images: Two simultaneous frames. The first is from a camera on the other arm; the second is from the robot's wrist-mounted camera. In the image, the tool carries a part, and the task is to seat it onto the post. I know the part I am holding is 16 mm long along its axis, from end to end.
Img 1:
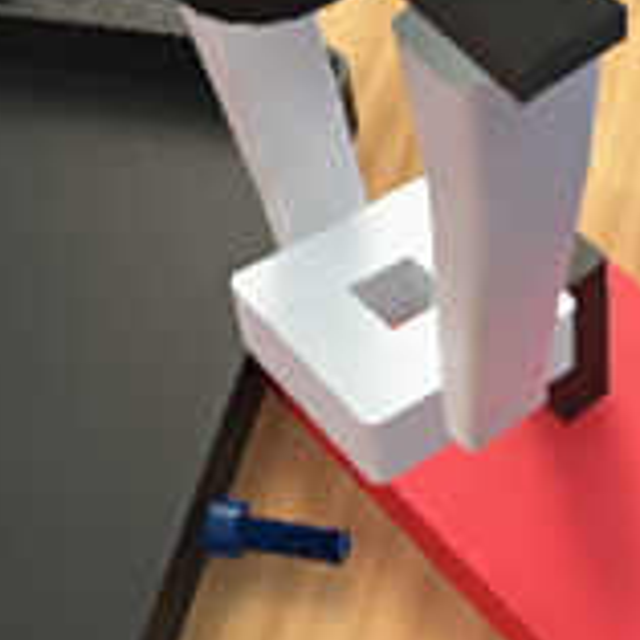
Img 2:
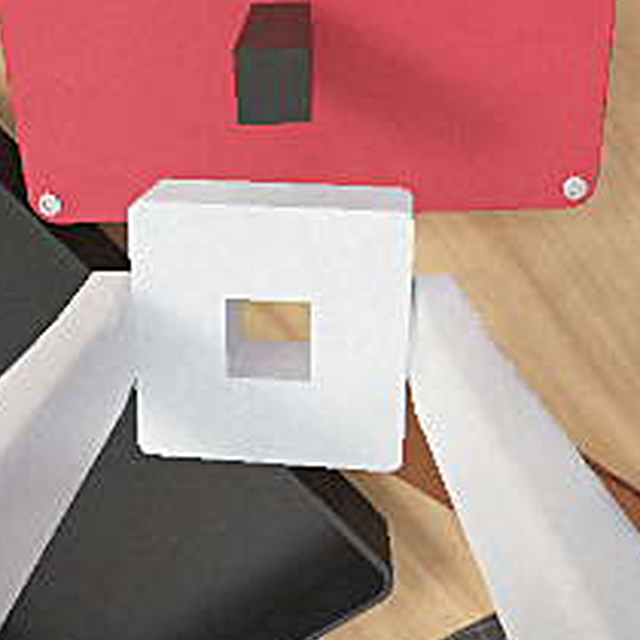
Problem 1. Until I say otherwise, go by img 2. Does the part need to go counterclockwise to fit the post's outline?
Yes
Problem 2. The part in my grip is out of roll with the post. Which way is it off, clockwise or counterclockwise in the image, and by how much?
Clockwise, by 3°.
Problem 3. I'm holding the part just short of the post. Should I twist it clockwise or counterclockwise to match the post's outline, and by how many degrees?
Counterclockwise, 3 degrees.
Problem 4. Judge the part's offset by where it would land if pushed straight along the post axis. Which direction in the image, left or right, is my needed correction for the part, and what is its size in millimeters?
Left, 5.5 mm
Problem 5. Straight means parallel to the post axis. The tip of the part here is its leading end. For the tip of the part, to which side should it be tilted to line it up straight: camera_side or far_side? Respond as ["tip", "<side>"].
["tip", "camera_side"]
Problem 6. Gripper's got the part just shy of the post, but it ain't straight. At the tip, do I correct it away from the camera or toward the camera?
Toward
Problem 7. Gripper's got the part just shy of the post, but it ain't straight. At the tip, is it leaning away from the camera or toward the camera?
Away
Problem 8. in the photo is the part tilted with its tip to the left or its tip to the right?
right
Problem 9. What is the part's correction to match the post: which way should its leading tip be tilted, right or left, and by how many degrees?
Left, 6 degrees
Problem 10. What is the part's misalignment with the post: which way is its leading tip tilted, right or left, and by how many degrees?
Right, 6 degrees
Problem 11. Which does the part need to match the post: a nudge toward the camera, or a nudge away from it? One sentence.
It needs a nudge toward the camera.
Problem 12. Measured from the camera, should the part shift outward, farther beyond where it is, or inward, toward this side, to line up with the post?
Inward
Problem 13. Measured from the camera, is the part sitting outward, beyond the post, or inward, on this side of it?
Outward
